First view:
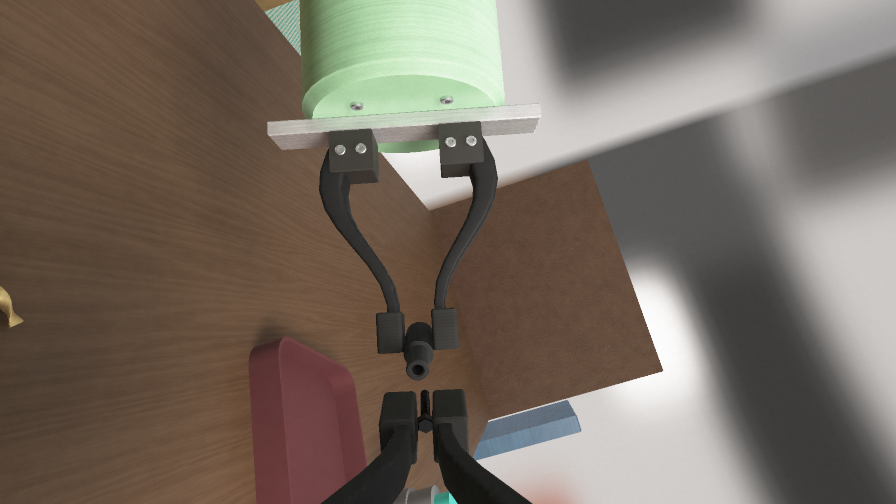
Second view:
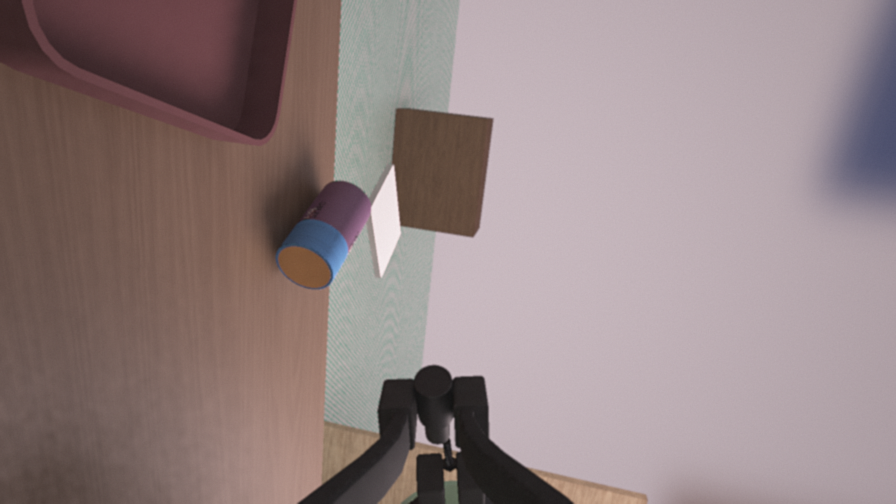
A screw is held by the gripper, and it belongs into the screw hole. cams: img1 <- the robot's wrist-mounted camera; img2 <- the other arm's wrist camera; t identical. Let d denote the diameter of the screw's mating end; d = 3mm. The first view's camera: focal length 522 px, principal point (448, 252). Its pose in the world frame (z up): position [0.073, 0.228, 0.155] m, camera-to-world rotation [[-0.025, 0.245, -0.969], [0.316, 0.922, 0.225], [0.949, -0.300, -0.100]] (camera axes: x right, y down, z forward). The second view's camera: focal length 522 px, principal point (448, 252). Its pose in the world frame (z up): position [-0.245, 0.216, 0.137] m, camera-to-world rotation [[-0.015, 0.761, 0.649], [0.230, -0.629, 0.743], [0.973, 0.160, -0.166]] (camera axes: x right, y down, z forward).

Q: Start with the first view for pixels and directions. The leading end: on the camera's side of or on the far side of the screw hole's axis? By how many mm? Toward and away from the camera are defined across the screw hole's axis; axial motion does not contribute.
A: 3 mm to the far side
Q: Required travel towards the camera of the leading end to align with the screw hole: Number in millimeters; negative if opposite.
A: 3
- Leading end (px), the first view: (425, 393)
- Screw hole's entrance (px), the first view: (417, 370)
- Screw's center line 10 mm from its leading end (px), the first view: (425, 410)
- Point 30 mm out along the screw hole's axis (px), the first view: (414, 421)
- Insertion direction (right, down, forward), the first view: [-0.03, -0.27, 0.96]
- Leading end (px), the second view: (446, 440)
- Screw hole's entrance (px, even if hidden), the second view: (437, 433)
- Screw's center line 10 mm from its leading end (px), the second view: (448, 454)
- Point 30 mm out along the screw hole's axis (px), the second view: (441, 475)
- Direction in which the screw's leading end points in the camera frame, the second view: [-0.06, -0.74, -0.67]
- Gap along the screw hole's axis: 10 mm
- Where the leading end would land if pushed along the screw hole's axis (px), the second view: (445, 424)
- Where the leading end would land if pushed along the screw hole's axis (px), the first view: (425, 377)
